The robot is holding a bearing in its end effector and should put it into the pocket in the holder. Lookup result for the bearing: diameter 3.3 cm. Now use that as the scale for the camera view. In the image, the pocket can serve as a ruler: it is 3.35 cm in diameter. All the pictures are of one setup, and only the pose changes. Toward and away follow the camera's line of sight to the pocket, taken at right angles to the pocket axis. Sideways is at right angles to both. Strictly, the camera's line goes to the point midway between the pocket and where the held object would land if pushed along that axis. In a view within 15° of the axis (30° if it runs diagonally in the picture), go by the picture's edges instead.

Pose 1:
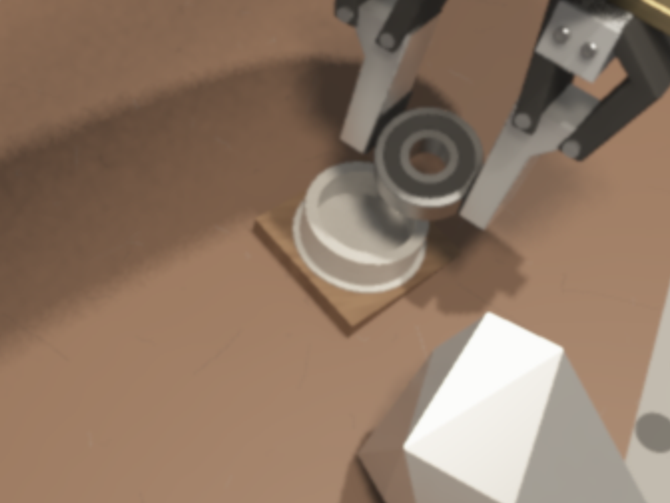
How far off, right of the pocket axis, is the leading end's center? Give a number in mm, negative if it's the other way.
13.4
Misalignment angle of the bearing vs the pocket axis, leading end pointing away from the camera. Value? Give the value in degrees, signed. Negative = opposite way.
19
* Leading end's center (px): [426, 171]
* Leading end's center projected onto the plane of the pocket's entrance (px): [408, 217]
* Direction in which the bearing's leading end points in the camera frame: [0.08, 0.37, 0.93]
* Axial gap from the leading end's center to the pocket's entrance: 25.0 mm

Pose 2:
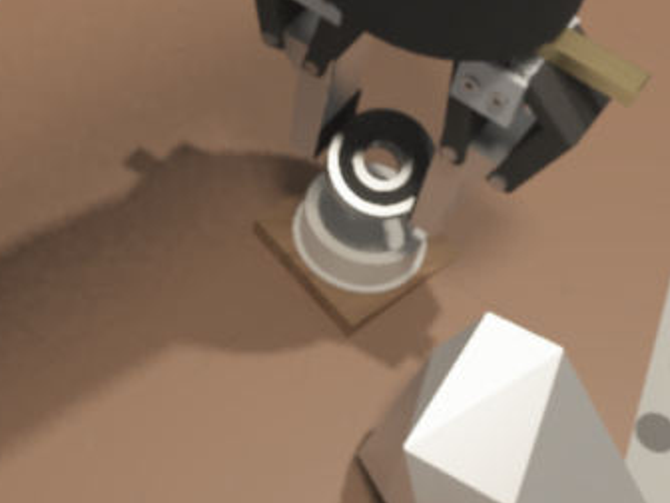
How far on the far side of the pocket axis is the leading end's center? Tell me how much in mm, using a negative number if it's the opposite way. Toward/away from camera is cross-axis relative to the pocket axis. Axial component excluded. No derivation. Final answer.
-4.1
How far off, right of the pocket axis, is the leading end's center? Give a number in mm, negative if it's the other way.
-1.4
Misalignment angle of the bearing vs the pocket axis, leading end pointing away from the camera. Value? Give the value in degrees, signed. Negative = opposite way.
28
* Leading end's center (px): [377, 168]
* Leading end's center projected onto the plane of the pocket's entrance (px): [360, 219]
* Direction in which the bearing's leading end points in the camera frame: [-0.03, 0.17, 0.99]
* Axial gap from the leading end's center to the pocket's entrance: 27.6 mm
